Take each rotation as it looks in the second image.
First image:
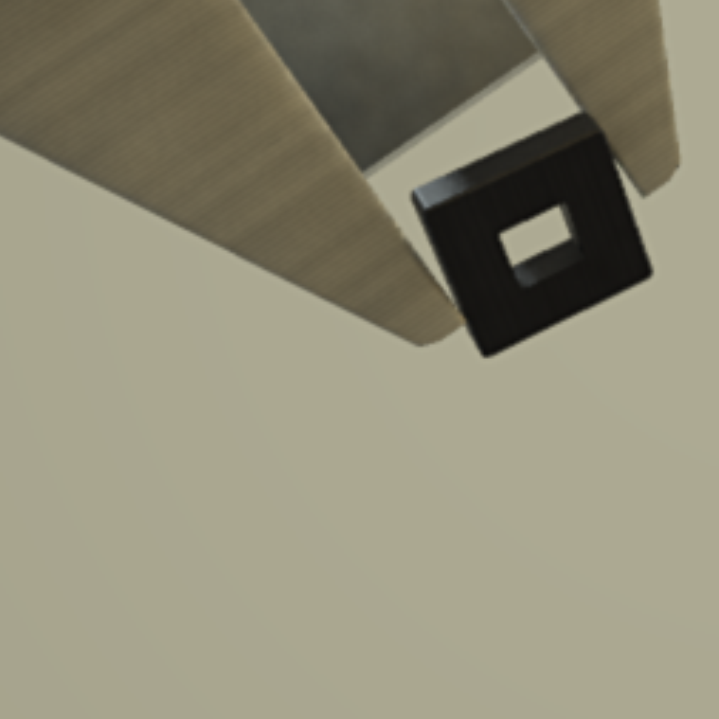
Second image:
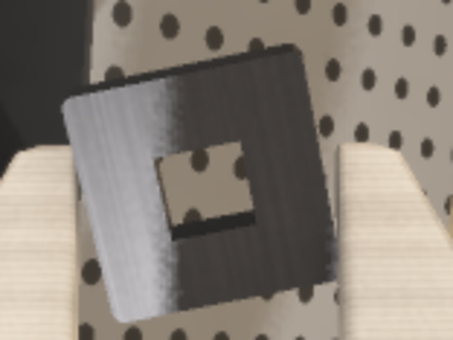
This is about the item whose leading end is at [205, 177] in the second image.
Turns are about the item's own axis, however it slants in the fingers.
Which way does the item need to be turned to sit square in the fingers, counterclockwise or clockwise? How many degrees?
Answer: 11° clockwise

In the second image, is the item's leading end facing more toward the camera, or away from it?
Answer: Away

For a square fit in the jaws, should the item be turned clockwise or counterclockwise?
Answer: Clockwise
